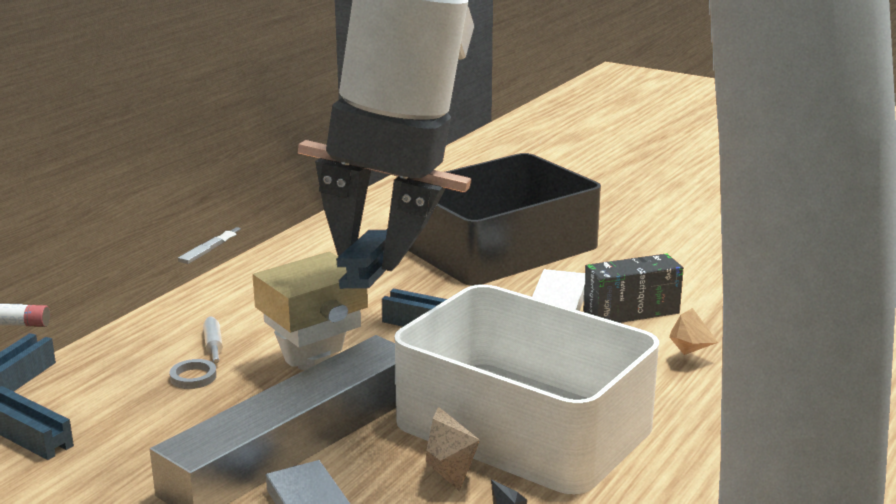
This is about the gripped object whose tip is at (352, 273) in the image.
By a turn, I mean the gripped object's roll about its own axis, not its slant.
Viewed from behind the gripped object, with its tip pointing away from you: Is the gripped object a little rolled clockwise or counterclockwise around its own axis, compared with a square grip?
Clockwise
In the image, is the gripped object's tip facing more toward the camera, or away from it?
Toward
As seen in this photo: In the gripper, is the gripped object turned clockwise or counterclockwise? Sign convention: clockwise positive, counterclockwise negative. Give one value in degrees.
-15
